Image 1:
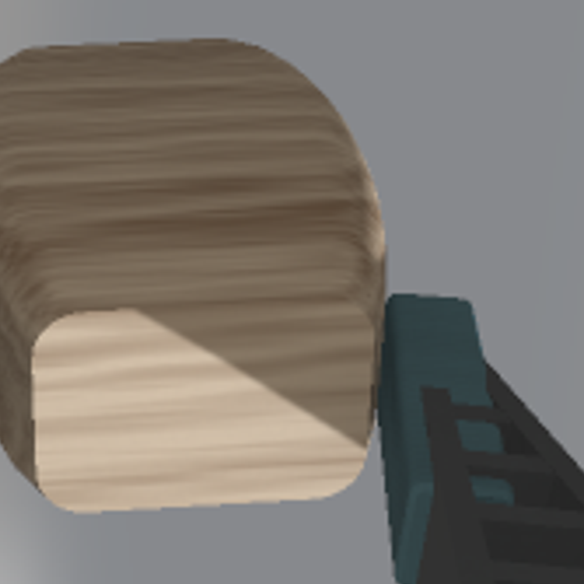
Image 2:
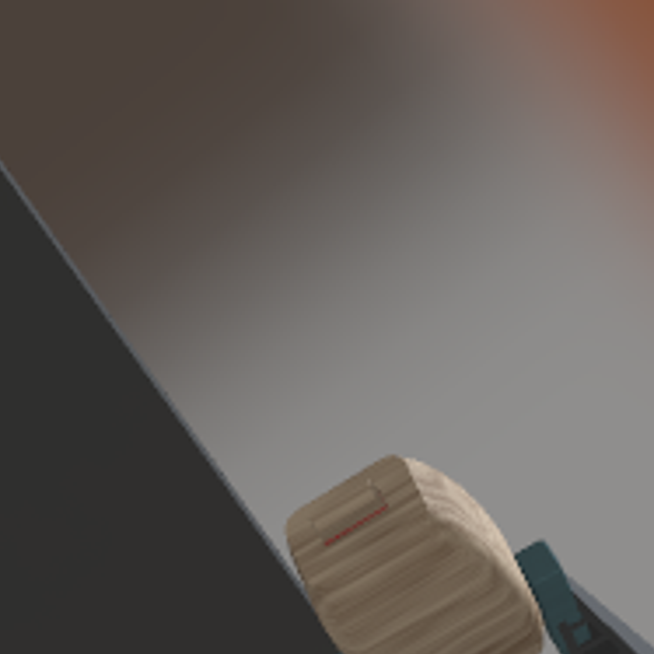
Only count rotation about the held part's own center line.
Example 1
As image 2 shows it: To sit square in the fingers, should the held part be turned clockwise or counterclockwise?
Counterclockwise
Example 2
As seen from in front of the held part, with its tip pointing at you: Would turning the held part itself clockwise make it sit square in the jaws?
No
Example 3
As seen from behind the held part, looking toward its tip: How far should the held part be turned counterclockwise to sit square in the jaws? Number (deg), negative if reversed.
-5
